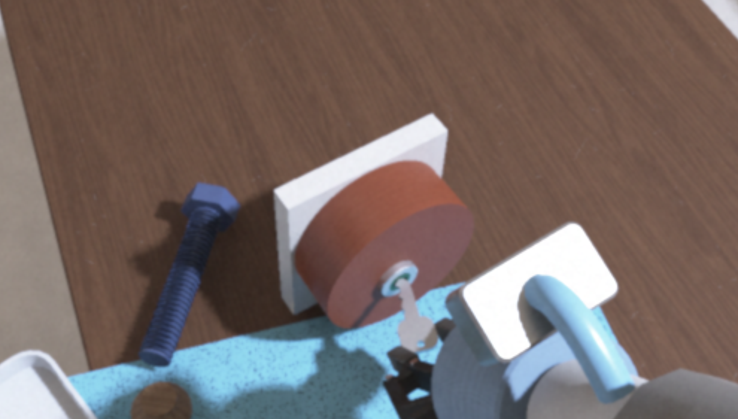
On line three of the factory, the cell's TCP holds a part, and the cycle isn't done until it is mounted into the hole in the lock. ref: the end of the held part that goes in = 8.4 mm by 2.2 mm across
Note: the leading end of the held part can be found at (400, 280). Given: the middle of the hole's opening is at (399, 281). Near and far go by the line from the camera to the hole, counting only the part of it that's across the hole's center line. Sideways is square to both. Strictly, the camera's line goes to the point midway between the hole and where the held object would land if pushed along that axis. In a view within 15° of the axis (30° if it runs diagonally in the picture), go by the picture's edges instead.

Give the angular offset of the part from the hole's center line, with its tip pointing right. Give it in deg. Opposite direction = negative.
18
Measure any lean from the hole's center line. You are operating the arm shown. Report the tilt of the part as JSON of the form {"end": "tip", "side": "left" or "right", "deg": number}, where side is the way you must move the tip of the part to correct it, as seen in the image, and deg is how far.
{"end": "tip", "side": "left", "deg": 18}
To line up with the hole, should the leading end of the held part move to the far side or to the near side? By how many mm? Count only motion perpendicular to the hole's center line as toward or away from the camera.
far side, 2.4 mm
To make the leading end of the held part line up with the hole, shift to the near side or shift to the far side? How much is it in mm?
far side, 2.4 mm
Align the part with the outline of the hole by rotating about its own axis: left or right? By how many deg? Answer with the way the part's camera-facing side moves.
Unclear from this view: probably between 9 degrees left and 38 degrees right. A closer look or another angle would help.
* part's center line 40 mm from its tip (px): (419, 342)
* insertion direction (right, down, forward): [-0.52, -0.66, 0.54]
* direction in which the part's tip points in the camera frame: [-0.21, -0.76, 0.62]
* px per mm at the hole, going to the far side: 0.7
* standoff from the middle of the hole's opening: 0.6 mm
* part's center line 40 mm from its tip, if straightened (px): (442, 333)
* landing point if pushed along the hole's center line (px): (400, 279)
